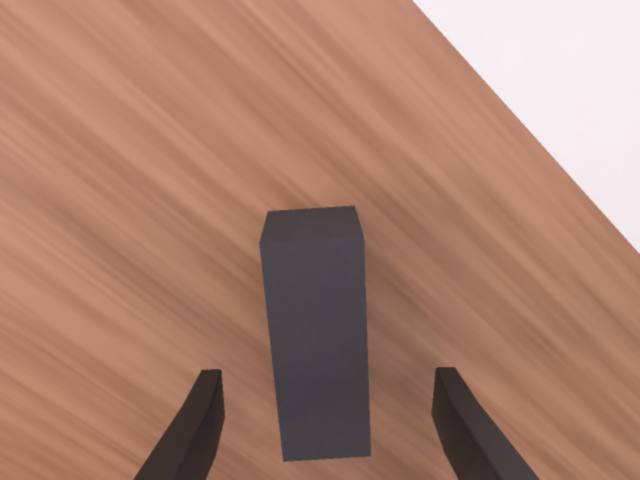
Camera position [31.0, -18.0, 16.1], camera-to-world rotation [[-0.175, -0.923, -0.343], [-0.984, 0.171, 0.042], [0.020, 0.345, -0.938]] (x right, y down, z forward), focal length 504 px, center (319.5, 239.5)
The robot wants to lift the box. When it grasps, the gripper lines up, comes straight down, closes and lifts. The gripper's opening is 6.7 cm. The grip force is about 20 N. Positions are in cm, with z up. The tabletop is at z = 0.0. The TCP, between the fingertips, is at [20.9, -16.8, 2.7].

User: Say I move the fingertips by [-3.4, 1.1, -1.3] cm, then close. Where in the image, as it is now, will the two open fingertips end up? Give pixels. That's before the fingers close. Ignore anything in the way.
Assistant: [222, 454] and [405, 451]

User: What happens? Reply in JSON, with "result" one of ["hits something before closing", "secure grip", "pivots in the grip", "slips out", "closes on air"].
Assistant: {"result": "closes on air"}
